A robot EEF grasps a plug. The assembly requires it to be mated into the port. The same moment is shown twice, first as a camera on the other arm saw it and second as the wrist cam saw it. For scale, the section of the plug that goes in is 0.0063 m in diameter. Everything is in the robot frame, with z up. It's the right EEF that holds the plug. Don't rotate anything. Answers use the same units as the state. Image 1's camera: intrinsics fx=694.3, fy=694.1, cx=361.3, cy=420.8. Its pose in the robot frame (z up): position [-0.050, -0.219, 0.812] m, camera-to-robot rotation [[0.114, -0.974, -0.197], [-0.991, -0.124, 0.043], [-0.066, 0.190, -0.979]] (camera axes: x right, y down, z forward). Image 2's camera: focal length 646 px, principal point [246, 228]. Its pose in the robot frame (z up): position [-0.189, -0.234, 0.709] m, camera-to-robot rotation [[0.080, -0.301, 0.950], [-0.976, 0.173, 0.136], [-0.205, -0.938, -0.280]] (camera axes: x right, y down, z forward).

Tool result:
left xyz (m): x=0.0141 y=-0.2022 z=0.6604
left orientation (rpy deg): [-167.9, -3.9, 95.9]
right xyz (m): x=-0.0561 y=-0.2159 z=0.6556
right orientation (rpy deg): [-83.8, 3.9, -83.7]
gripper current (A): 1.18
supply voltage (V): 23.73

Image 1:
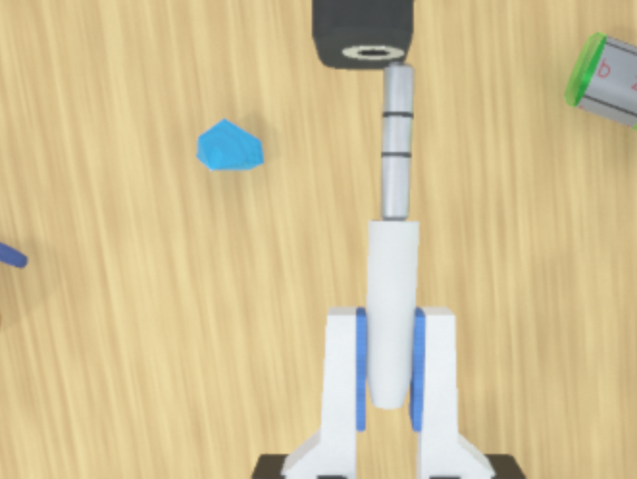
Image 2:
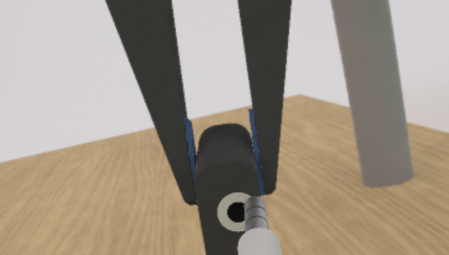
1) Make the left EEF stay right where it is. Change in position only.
x=0.0000 y=0.0000 z=0.0000

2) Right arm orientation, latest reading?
[-83.8, 3.9, -83.7]
